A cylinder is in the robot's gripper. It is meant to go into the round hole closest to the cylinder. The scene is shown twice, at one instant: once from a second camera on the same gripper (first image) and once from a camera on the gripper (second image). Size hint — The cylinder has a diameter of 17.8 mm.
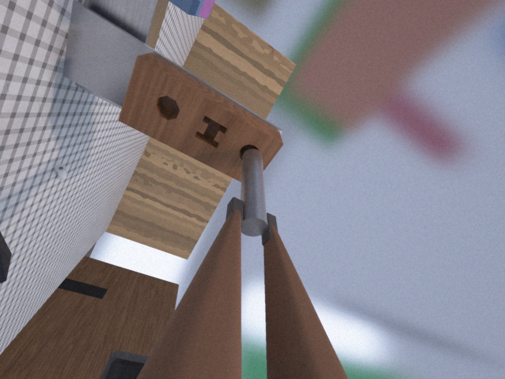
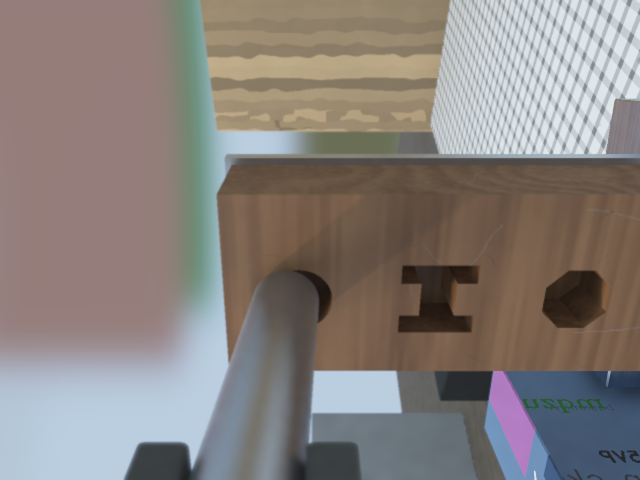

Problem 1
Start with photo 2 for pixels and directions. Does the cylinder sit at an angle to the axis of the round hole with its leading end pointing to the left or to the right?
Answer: right
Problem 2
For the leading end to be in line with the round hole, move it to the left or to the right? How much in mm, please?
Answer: 4 mm right
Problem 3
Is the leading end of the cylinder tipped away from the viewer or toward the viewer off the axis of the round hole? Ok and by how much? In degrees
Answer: 4° away
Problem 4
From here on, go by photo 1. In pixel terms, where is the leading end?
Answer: (252, 157)
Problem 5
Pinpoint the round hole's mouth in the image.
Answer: (249, 153)
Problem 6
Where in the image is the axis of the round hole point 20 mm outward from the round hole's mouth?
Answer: (249, 164)
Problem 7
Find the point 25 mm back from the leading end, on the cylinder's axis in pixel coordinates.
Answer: (252, 174)
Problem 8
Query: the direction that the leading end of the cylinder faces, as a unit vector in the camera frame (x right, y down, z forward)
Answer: [-0.02, -0.64, 0.77]
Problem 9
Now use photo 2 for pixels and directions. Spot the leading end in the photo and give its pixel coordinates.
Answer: (286, 301)
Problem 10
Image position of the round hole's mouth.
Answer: (299, 299)
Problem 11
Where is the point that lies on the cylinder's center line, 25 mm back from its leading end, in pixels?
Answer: (276, 346)
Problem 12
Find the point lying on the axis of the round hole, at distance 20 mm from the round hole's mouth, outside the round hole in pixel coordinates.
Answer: (297, 340)
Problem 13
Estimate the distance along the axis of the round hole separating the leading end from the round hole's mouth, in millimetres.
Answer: 2
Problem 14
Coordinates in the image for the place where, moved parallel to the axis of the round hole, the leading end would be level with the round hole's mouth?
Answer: (286, 297)
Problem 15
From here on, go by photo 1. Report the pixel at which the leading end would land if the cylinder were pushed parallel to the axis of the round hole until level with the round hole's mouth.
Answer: (252, 156)
